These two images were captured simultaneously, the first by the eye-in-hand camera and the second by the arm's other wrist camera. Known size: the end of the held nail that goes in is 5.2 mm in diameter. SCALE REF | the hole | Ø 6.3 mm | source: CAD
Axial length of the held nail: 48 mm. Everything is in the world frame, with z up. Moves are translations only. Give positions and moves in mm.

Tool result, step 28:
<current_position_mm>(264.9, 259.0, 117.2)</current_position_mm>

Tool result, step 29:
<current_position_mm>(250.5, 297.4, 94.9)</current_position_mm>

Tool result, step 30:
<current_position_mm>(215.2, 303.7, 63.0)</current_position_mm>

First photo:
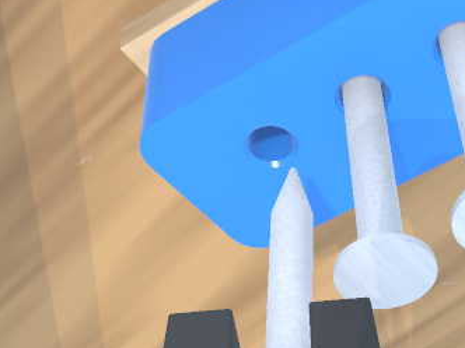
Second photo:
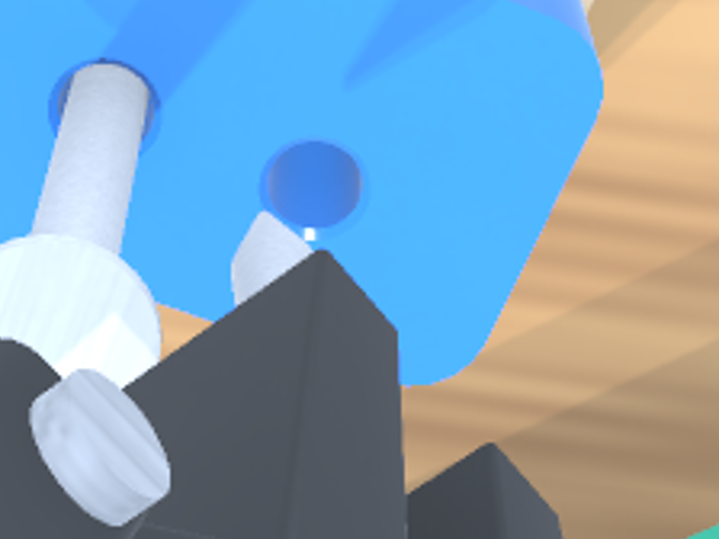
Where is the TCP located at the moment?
(215.2, 303.7, 63.0)
